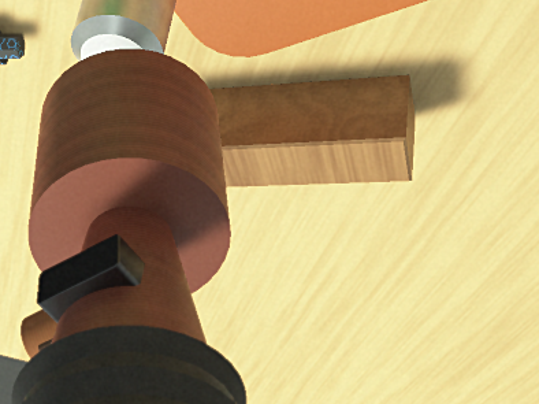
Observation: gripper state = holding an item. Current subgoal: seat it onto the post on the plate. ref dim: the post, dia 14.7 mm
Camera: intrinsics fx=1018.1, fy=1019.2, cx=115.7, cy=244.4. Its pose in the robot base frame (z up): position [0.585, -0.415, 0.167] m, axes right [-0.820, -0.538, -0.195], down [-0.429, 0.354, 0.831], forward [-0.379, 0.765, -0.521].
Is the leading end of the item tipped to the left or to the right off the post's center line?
left
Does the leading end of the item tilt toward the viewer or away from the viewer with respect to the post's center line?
away
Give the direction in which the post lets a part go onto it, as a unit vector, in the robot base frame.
[0.00, 0.00, -1.00]
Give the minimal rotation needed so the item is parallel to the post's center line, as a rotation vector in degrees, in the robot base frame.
[-19, 0, 0]
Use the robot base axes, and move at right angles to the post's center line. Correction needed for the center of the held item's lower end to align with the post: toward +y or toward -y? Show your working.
Move to the right ≈ -4.6 mm, along [-0.91, -0.41, 0.00]
Move away from the viewer ≈ 2.9 mm, along [-0.41, 0.91, 0.00]
y: -4.6 × -0.41 + 2.9 × 0.91 = 4.5 mm
Answer: +y
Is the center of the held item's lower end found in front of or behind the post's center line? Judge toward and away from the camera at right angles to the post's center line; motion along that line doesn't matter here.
in front
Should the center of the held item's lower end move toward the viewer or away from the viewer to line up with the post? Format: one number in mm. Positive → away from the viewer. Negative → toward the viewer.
2.9
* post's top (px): [114, 59]
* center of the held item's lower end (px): [129, 124]
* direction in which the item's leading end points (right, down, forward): [0.01, -0.67, 0.74]
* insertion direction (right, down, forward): [0.19, -0.83, 0.52]
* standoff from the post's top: 13.9 mm
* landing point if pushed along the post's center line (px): [146, 54]
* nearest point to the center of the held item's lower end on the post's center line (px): [95, 128]
